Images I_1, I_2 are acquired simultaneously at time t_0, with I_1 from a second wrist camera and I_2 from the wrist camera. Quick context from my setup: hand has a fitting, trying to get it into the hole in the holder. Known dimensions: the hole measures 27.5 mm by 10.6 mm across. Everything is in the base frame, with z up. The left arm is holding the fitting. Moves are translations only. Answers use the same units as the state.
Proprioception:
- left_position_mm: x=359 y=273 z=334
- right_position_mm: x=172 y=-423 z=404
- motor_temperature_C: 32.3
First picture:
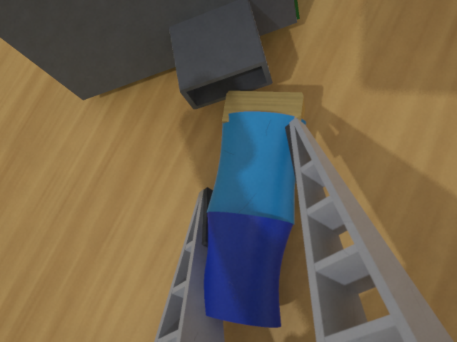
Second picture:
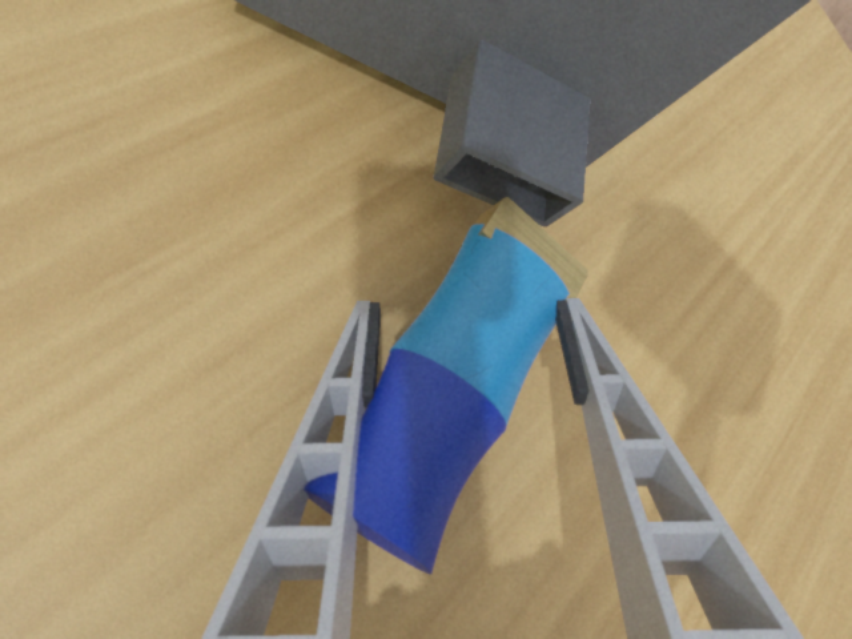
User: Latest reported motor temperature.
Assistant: 32.3 C
